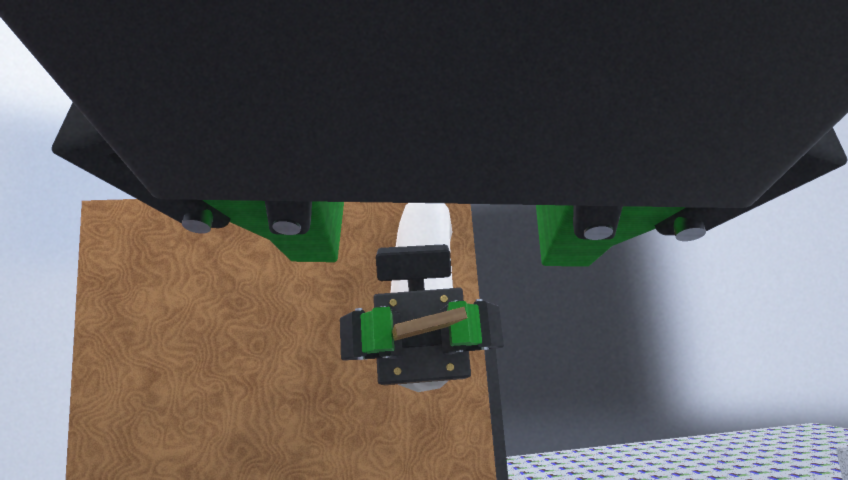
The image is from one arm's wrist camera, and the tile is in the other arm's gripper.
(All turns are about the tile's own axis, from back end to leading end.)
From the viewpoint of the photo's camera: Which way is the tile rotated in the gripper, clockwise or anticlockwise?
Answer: anticlockwise
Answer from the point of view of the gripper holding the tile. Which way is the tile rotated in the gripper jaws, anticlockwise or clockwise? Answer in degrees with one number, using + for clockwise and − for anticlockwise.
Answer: 10.0
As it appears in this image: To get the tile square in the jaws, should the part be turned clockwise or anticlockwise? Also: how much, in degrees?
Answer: 10.0° clockwise
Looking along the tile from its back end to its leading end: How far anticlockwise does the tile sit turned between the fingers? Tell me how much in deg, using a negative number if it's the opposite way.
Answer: -10.0
